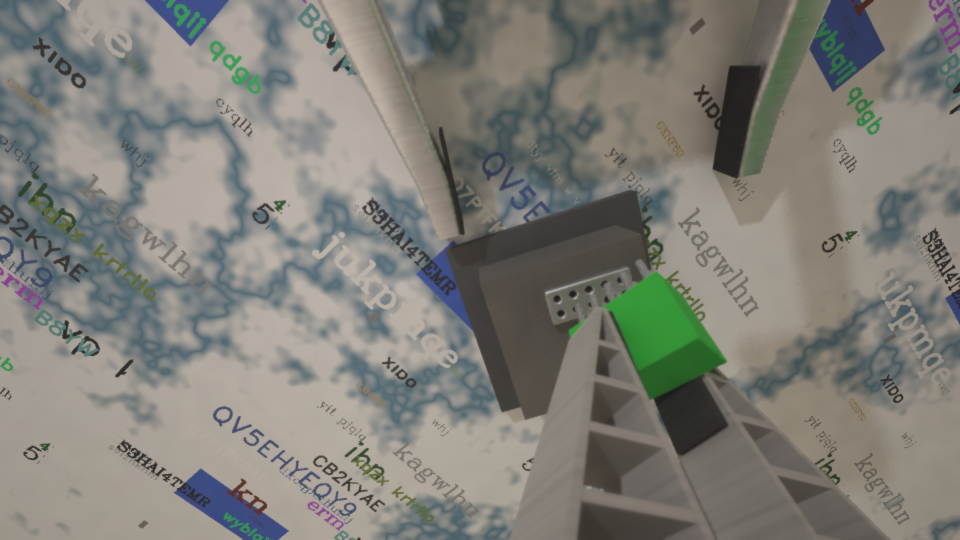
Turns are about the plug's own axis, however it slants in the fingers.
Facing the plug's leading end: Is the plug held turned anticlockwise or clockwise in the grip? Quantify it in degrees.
19° anticlockwise
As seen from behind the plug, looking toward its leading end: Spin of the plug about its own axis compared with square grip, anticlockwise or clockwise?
clockwise
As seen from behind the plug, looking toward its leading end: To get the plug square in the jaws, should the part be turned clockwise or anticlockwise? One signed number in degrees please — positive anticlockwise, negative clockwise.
19
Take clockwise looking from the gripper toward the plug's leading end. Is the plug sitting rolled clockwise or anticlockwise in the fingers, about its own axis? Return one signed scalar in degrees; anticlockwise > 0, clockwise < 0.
-19
